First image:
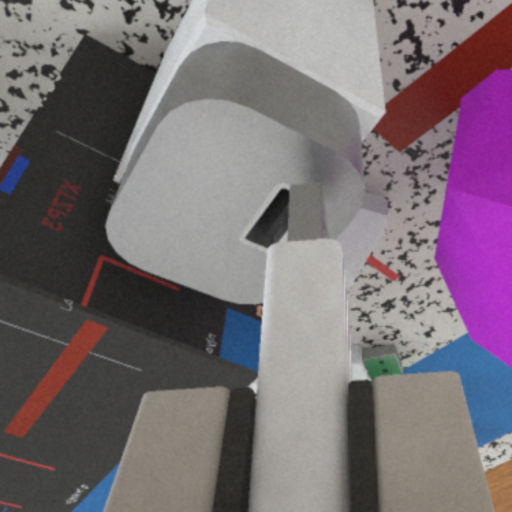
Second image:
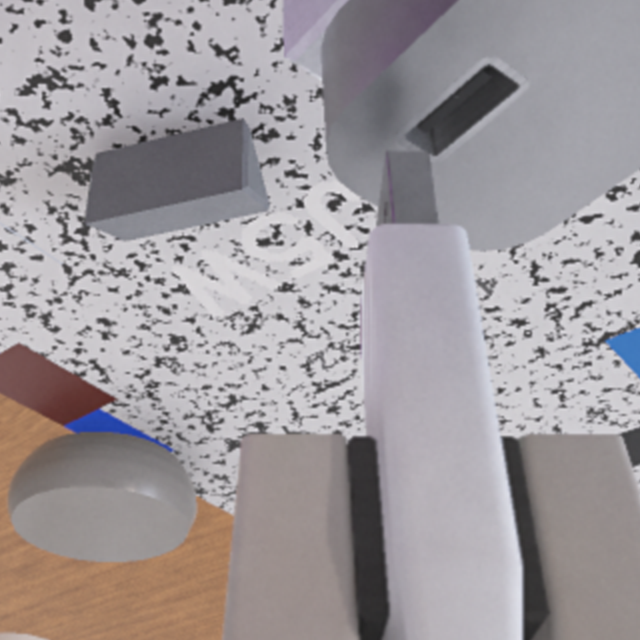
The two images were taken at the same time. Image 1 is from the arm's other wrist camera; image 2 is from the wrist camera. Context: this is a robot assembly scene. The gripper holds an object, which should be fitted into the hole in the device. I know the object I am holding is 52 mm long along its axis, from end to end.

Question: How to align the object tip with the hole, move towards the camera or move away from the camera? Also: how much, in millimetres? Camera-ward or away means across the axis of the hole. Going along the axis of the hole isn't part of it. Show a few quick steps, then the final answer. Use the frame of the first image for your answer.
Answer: The first image: tip at (310, 213), hole at (276, 219)
The second image: tip at (400, 192), hole at (460, 112)
Let g be the gap along the axis, d the offset away from the first image's camera, and s the offset to the right in the first image
s ≈ 5.0 mm
In the first image it looks -1.3 mm out along the axis: 0.67 g + 0.74 d - 0.03 s = -1.3
In the second image it looks 7.0 mm out along the axis: 0.67 g - 0.66 d - 0.34 s = 7.0
Solving: g = 6.1 mm, d = -7.0 mm
=> Away, 7.0 mm
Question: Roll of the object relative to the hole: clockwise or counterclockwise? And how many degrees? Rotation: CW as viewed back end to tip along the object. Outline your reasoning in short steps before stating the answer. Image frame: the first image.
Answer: Across its tip, its midline runs from (295, 214) to (326, 212)
Matched to the hole, that would run from (296, 207) to (324, 219)
So it's rolled about 37° counterclockwise
=> Counterclockwise, 37°
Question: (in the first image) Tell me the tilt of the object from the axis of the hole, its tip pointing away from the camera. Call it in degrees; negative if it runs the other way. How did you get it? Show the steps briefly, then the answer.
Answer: If it were straight, the object would be seen about 41° from end-on
It's seen about 44° from end-on
Its back end leans 44 - 41 = 3° away from the camera, so its tip points towards the camera
=> -3
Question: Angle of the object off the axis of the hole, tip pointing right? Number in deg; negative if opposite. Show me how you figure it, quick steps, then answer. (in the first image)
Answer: Tip at (310, 213)
30 mm back along its center line: (308, 402)
If it were straight, that would be at (303, 395)
The difference has a component of 6.1 px right
At about 9.14 px/mm, that's 6.1 / 9.14 = 0.7 mm
Its back end leans asin(0.7 / 30) = 1° that way, so its tip points left
=> -1
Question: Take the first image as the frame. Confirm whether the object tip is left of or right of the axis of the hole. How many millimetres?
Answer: Right, 5.0 mm
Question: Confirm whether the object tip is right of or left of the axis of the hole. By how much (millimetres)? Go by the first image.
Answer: Right, 5.0 mm
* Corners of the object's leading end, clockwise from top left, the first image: (289, 183), (322, 181), (329, 240), (300, 243)
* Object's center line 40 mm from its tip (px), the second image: (437, 530)
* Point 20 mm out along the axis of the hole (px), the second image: (485, 255)
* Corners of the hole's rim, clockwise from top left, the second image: (402, 136), (488, 62), (522, 85), (435, 157)
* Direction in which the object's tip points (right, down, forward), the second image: [0.02, -0.77, 0.64]
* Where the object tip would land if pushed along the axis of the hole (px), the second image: (396, 153)
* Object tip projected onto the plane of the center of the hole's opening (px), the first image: (311, 187)
